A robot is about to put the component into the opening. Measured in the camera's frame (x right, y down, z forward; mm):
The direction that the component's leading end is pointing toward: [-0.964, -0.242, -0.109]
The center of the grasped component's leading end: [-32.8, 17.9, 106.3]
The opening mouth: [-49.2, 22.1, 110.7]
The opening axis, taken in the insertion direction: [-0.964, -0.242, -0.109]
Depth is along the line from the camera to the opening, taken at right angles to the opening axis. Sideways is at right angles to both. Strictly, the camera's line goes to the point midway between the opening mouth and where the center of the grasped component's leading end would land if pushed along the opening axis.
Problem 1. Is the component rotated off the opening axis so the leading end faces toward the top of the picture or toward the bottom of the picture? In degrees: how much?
0°
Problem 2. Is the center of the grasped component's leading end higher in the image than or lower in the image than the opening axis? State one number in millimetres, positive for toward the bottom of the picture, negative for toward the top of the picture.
-6.2
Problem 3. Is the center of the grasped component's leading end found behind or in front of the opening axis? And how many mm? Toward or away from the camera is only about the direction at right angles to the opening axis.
In front, 7.8 mm
